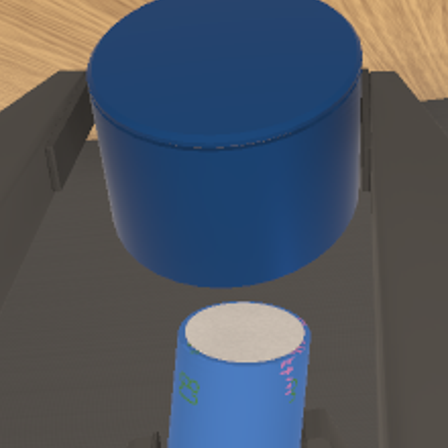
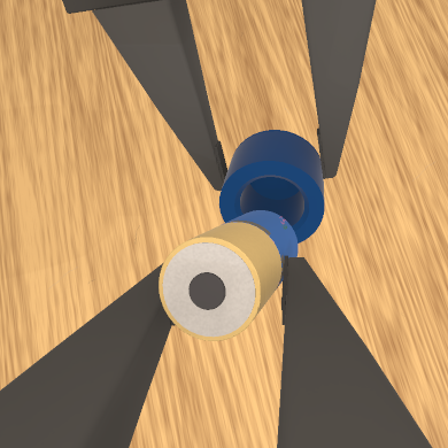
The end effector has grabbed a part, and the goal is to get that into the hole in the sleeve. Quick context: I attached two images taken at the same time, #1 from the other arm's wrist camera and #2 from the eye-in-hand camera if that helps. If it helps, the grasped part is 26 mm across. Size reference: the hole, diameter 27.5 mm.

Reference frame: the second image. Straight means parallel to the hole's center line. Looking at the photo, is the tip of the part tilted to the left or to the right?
To the right.
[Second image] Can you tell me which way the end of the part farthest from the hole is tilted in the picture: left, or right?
Left
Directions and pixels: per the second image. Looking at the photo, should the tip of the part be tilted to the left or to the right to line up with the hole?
To the left.
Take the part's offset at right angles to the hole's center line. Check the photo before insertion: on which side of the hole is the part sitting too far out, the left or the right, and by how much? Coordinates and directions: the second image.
The left, 1.5 mm
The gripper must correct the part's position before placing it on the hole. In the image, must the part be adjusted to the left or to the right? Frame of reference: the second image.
To the right
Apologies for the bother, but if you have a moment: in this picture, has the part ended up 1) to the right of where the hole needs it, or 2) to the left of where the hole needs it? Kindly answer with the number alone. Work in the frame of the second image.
2
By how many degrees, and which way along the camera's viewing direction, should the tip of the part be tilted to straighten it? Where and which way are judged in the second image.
25° toward the camera
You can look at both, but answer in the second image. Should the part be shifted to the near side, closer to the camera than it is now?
No
